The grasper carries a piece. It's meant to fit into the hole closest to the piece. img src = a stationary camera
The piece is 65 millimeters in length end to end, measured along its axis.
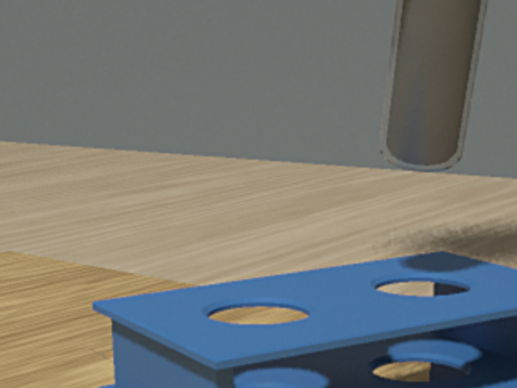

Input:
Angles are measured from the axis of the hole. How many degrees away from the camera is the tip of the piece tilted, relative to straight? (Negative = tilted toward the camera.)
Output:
18°
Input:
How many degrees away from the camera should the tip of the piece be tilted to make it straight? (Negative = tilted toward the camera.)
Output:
-18°
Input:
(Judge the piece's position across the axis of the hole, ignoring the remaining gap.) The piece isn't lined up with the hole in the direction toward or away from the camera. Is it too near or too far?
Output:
Too far
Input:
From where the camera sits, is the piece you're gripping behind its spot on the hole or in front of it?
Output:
Behind
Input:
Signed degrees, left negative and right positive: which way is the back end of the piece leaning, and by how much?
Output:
+5°
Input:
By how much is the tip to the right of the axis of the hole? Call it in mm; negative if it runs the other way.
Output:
-1.5
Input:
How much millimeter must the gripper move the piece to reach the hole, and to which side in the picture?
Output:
1.5 mm to the right
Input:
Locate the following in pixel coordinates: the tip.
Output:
(420, 155)
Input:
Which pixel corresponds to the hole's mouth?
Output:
(423, 283)
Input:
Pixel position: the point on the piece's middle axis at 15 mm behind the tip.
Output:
(431, 74)
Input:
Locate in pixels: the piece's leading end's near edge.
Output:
(418, 172)
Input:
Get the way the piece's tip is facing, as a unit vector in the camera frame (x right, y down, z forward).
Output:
[-0.03, 0.76, 0.65]
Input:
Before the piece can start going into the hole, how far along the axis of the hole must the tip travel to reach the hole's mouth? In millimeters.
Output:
22.8 mm
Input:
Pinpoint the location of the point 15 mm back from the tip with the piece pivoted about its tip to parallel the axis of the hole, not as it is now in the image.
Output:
(423, 67)
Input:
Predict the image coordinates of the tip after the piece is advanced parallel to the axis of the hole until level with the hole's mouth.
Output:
(415, 280)
